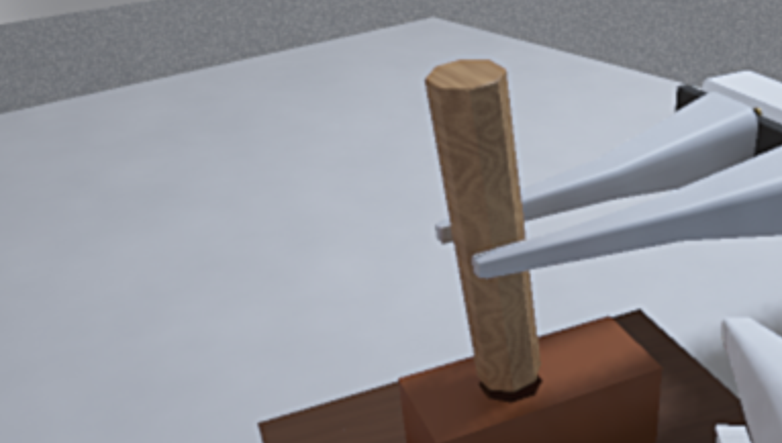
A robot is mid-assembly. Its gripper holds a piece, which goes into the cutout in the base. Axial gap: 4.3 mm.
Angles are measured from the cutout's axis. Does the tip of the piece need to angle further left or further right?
Further left

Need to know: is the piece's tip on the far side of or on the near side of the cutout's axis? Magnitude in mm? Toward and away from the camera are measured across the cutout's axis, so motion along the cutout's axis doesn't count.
0.7 mm to the far side

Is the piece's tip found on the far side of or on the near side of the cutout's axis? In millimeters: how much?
0.7 mm to the far side

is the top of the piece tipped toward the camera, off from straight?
yes
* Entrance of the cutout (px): (510, 382)
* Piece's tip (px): (509, 370)
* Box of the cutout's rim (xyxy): [479, 364, 541, 402]
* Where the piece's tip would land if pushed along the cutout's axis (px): (509, 381)
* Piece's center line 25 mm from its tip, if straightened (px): (506, 304)
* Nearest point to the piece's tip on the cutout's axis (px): (510, 372)
